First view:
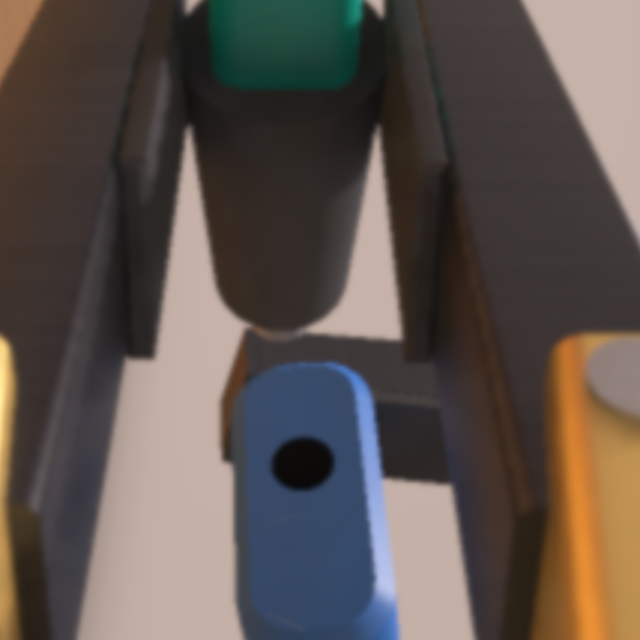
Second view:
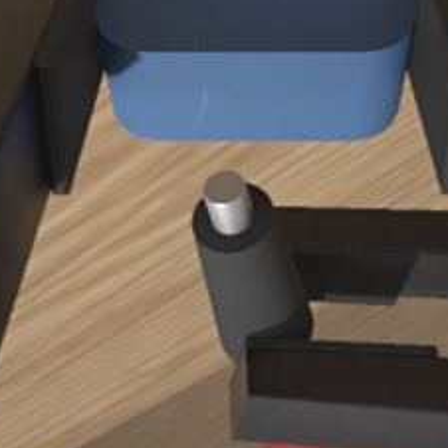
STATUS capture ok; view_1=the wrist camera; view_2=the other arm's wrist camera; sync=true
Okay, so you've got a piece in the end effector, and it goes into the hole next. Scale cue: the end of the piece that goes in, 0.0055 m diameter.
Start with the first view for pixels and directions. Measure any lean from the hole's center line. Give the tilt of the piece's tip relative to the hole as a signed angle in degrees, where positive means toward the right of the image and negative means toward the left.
-5°

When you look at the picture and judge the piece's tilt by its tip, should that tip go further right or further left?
The tip should go further right.

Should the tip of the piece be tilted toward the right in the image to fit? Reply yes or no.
yes

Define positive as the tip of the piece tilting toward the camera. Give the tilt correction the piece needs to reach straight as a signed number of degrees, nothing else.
10

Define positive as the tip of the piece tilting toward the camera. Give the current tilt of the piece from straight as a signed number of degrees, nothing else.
-10

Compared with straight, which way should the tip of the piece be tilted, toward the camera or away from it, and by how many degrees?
Toward the camera, 10°

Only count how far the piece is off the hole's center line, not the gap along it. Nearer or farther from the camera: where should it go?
nearer

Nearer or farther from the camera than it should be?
farther
